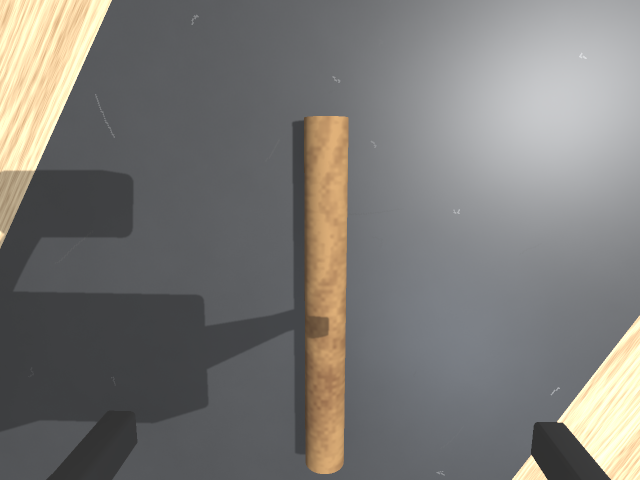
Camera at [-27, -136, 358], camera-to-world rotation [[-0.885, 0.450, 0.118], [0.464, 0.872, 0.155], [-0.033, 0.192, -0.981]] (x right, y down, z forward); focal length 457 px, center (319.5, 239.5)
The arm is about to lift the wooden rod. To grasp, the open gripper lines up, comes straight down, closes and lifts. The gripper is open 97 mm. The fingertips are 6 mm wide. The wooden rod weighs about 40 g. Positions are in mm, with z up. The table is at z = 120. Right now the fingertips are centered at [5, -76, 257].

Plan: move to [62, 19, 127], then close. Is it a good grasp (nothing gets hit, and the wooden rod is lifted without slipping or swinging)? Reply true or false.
false
